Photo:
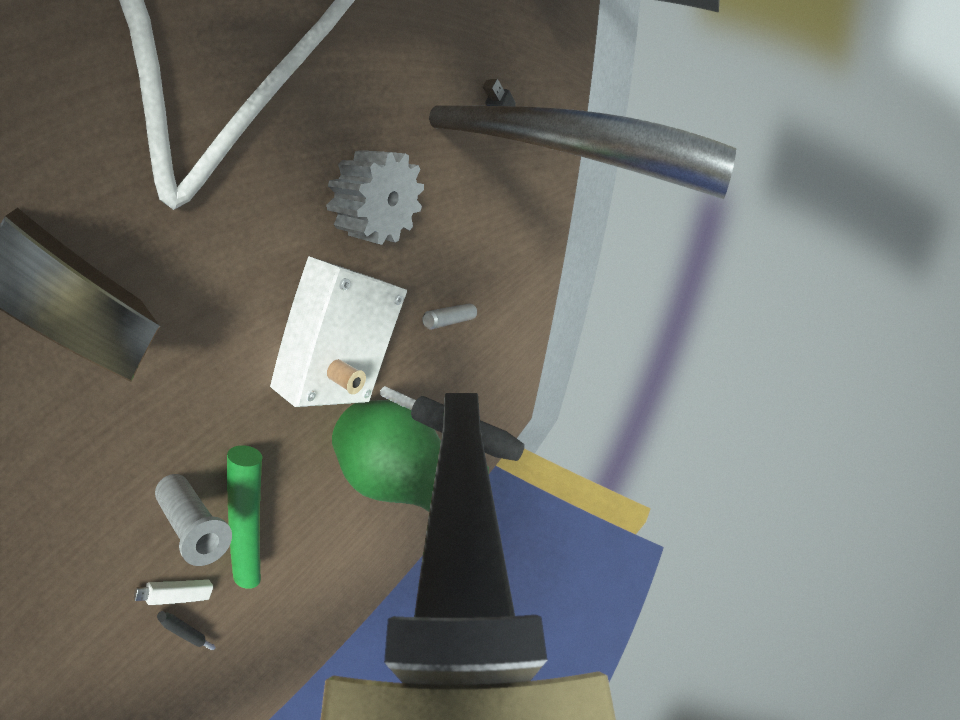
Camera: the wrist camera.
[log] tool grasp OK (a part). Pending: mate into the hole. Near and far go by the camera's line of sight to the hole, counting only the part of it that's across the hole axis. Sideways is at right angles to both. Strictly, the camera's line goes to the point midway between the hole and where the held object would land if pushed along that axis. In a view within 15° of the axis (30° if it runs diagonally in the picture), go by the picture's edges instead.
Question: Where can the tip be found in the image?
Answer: (382, 390)

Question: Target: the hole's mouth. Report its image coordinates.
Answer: (356, 382)

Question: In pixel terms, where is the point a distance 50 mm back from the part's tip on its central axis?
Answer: (498, 443)

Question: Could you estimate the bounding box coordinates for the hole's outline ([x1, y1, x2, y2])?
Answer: [352, 377, 360, 388]

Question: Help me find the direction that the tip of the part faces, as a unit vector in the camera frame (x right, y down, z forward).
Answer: [-0.85, -0.30, 0.43]

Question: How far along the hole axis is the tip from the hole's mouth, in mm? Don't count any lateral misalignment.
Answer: 14 mm

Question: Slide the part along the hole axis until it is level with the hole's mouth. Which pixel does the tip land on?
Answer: (358, 376)

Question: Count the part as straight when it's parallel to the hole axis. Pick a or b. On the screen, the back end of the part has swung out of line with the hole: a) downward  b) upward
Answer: b

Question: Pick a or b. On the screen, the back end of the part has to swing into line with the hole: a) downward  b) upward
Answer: a

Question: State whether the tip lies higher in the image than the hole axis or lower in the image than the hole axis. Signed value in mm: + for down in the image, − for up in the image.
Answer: -2

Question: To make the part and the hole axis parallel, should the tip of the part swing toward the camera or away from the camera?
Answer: Toward

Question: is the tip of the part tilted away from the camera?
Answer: yes
